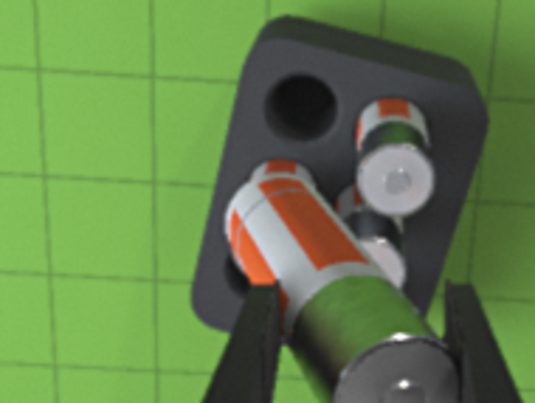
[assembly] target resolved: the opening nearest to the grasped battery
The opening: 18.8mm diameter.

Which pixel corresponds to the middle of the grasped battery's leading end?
(274, 219)
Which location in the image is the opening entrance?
(303, 109)
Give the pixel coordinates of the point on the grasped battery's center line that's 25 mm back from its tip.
(312, 273)
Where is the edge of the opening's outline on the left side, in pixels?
(268, 102)
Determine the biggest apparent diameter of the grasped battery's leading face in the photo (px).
99
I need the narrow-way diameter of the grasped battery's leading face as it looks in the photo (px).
89
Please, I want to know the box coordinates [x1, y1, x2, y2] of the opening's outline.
[268, 75, 337, 142]
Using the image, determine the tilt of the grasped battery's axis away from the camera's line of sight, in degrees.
26
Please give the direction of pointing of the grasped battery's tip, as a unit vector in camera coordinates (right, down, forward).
[-0.34, -0.34, 0.88]
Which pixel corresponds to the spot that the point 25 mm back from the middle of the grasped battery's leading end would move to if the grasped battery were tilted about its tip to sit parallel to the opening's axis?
(261, 277)
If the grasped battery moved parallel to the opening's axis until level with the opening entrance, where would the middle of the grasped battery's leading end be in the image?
(302, 95)
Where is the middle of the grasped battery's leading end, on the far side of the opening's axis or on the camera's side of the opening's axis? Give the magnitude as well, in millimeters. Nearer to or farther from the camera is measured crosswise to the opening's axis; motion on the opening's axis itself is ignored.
3.9 mm to the camera's side
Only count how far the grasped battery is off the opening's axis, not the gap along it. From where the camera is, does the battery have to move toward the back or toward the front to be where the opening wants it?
back
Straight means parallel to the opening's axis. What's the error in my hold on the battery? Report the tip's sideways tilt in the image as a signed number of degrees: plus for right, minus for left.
-18°
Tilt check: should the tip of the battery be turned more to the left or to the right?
right
